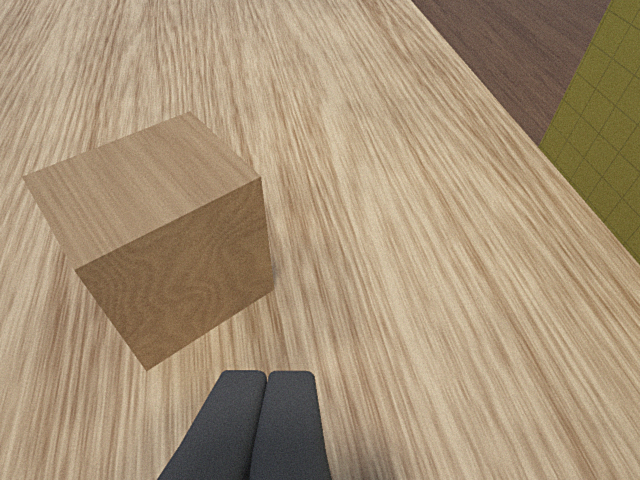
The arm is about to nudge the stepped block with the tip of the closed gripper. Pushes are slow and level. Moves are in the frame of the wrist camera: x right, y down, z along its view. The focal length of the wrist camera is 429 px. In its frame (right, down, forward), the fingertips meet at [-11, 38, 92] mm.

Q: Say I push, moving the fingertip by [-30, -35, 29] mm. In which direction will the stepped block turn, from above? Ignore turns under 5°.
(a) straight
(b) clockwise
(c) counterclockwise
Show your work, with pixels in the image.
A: The push goes from [268, 414] to [173, 249].
In the image, it goes mostly up.
The center of mass is at [157, 232]. Projected to the push's height, it's at [145, 204].
The push's line passes through the center of mass.
Pushing up, through the center of mass, slides it with almost no turn.
Answer: a

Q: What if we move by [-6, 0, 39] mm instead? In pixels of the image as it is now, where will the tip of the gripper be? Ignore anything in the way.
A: [265, 362]
